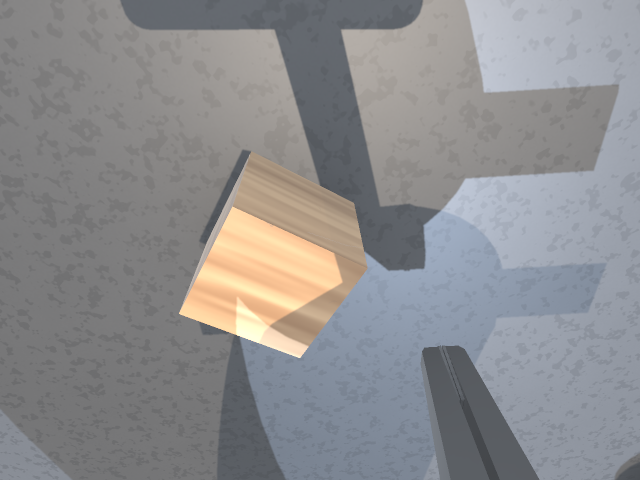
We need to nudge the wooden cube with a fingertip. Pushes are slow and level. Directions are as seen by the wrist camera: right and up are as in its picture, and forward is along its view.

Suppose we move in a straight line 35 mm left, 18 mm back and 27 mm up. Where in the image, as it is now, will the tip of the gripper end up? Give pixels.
(316, 258)

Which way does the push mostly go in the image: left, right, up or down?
left

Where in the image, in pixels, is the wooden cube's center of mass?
(275, 252)

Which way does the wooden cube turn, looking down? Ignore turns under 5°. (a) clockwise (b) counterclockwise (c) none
b
